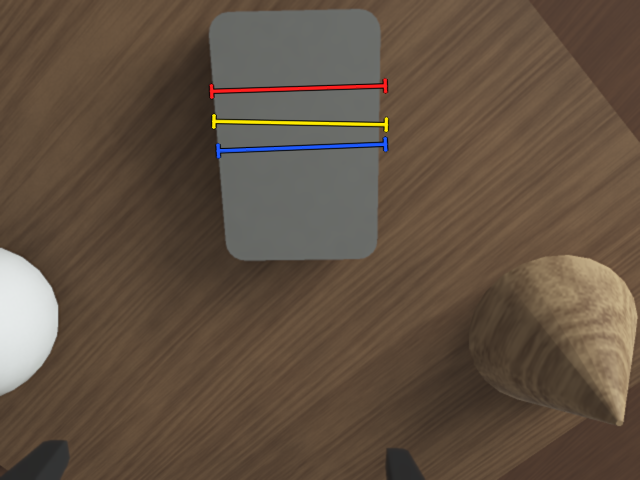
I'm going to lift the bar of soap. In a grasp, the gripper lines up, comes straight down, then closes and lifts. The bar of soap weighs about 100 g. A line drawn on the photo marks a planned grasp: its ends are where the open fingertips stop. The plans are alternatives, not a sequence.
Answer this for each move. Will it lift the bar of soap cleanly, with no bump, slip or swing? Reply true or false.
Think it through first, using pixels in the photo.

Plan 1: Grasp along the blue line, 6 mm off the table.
Open fingertips: (218, 150) and (385, 144)
Way in: clear.
The fingers overlap it by 20 mm from their tips.
Width at the pads: 56 mm
Once gripped, the pads press on it head-on.
Weight: about 100 g
Center of mass: (299, 138), 5 mm horizontally from the middle of where it's gripped
The pads can hold that.
Answer: true

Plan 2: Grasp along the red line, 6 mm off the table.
Open fingertips: (211, 91) and (385, 85)
Way in: clear.
The fingers overlap it by 19 mm from their tips.
Width at the pads: 56 mm
Once gripped, the pads press on it head-on.
Weight: about 100 g
Center of mass: (299, 138), 17 mm horizontally from the middle of where it's gripped
The pads can hold that.
Answer: true
